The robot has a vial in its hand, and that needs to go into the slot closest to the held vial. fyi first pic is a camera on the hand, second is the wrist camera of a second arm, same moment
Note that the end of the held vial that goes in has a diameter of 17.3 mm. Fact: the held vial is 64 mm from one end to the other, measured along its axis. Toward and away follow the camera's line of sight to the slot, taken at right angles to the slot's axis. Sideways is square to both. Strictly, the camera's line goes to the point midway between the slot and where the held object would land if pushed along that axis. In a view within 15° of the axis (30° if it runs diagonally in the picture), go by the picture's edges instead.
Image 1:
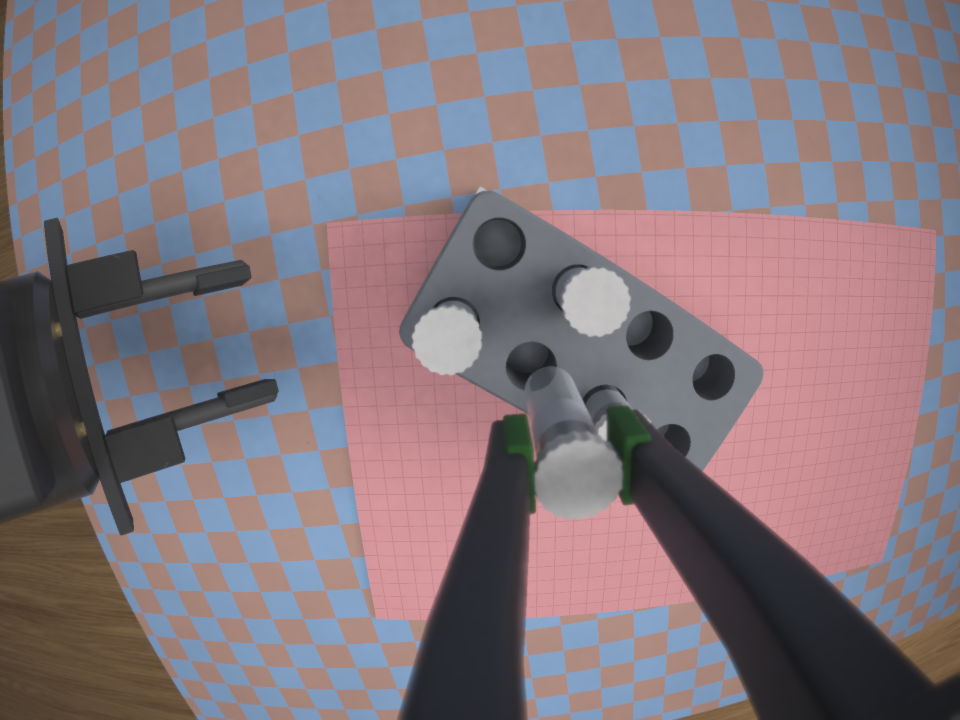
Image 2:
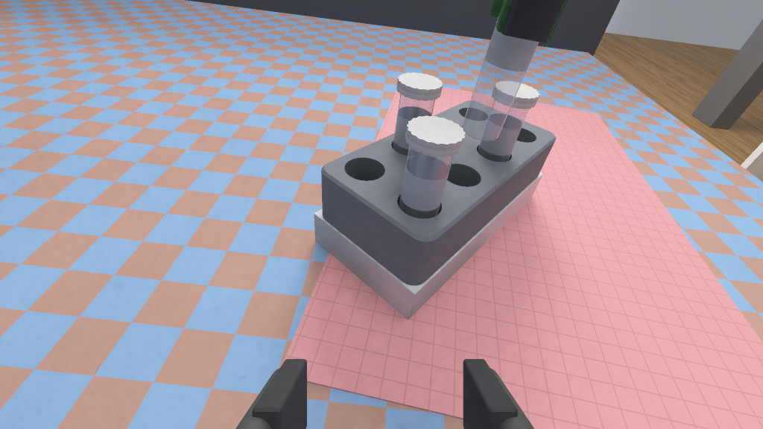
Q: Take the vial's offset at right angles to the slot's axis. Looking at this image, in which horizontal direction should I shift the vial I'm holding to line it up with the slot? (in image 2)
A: To the left.

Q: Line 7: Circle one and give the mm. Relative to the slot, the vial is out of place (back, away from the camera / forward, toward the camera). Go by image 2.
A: Back, away from the camera, 5 mm

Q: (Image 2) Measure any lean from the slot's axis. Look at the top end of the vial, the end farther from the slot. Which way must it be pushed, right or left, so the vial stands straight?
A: Left
